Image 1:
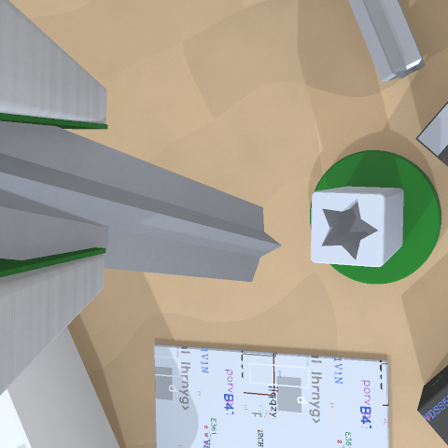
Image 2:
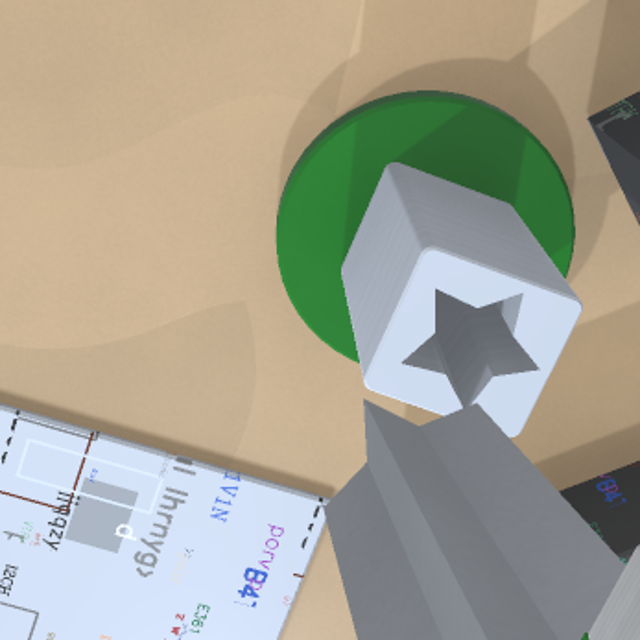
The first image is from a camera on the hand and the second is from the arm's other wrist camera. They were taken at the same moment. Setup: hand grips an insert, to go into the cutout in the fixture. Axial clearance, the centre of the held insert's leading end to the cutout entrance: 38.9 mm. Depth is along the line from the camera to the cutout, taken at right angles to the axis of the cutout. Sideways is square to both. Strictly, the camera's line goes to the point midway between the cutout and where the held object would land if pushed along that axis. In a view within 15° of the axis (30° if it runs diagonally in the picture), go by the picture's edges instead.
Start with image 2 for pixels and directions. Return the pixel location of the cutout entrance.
[473, 345]
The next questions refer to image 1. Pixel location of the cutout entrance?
[346, 228]
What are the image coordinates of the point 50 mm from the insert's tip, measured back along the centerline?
[103, 209]
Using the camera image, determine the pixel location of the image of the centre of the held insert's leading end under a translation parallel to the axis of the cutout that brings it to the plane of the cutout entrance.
[301, 226]
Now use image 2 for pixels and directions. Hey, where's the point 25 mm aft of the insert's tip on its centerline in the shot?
[475, 588]
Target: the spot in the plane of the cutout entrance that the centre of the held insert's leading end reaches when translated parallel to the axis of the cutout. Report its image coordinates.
[371, 309]
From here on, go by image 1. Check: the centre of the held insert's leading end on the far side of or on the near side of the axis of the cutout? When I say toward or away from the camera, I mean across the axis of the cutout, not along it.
far side
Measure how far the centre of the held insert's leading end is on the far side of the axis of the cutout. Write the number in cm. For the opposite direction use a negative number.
1.50
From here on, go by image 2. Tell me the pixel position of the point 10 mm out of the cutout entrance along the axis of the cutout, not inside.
[489, 381]
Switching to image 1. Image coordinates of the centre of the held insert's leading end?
[249, 243]
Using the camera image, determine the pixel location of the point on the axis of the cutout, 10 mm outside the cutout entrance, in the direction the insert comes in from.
[338, 232]
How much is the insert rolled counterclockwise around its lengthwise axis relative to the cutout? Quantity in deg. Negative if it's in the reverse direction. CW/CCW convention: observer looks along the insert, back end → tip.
0
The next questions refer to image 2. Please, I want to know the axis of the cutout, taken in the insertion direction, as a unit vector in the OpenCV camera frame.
[-0.01, -0.24, 0.97]
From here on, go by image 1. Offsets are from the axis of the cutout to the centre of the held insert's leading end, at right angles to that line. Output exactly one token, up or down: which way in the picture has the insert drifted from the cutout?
up
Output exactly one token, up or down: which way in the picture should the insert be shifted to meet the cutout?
down
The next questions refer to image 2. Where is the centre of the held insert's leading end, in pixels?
[414, 476]
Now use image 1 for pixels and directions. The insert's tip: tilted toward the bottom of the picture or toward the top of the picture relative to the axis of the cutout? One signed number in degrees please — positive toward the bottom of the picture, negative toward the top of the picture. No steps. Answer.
16
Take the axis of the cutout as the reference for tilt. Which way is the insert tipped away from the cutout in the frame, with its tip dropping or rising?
dropping
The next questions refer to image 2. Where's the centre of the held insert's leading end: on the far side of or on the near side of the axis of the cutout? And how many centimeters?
near side, 1.08 cm
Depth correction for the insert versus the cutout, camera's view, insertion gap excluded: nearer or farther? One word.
farther
